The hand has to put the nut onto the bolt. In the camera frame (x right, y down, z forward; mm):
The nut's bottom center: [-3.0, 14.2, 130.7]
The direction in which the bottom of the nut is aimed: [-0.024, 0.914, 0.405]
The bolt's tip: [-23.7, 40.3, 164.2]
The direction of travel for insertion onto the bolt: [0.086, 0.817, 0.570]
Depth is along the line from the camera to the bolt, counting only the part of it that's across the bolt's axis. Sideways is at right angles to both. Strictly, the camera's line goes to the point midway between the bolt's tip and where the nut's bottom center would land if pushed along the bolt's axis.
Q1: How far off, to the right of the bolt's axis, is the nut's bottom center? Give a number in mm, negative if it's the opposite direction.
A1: +20.9

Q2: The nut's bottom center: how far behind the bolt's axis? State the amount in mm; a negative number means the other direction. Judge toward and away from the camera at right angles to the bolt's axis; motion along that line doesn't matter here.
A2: -17.3

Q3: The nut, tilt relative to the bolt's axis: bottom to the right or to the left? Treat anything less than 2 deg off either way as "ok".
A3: Left

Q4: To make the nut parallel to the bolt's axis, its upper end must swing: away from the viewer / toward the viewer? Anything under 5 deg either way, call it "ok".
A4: Toward
